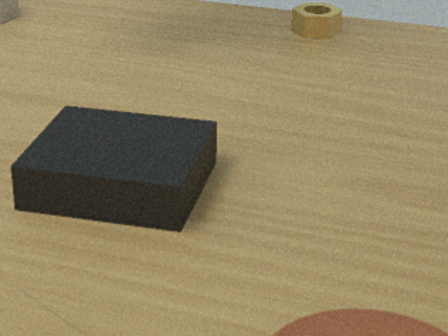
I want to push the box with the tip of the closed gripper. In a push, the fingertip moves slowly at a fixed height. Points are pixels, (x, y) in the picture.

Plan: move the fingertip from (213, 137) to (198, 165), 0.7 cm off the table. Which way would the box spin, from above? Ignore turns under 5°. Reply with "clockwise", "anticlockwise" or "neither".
clockwise
